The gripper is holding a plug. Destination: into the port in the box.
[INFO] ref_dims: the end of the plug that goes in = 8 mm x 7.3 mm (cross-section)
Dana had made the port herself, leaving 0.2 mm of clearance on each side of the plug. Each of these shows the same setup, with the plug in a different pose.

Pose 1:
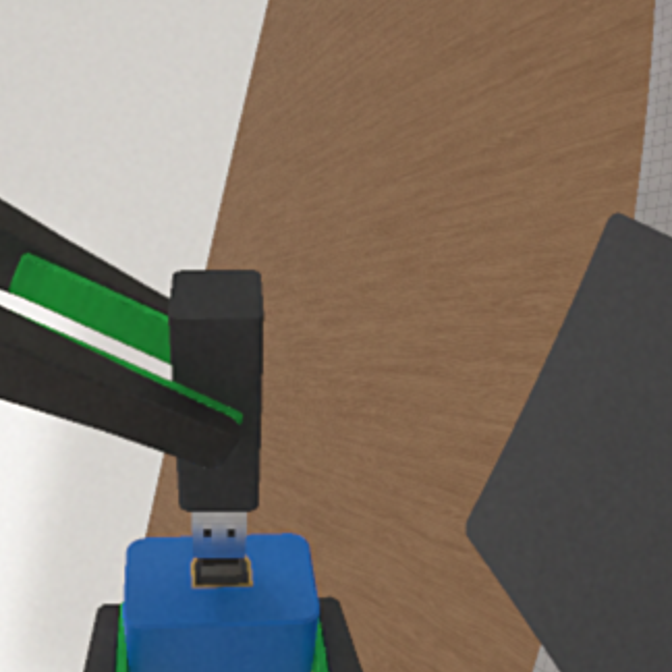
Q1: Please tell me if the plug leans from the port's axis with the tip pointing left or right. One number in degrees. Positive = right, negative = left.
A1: 0
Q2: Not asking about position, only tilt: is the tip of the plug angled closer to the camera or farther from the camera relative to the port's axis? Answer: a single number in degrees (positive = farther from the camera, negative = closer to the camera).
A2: 2
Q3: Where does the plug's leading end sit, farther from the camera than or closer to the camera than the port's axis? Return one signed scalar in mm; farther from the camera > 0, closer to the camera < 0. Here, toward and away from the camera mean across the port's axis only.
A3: 1.3

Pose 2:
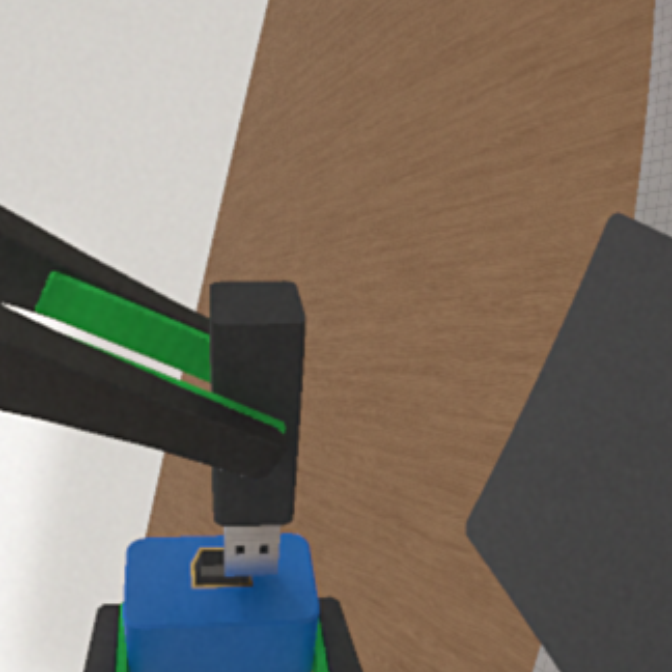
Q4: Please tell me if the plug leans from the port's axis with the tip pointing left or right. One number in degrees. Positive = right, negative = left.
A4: 0
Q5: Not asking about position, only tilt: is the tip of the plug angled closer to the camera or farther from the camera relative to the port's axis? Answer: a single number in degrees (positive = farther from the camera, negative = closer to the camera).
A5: -2
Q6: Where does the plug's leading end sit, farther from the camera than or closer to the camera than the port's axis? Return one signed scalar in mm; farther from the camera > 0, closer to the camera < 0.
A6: -1.1

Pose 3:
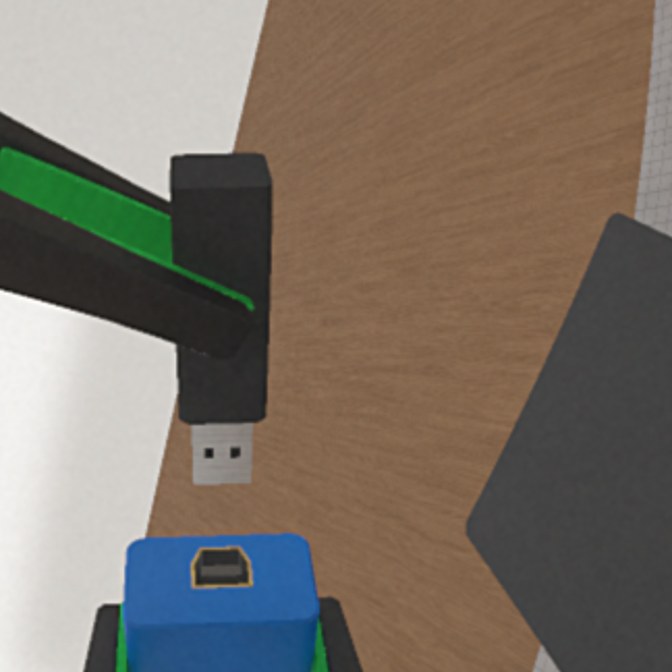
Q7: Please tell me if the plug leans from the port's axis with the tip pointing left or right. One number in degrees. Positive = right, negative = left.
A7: 0
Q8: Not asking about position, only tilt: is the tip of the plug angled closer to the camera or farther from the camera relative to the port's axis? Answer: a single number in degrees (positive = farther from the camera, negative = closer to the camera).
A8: 0
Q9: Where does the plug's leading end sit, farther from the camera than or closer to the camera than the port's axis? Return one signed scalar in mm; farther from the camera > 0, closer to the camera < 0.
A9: 0.0
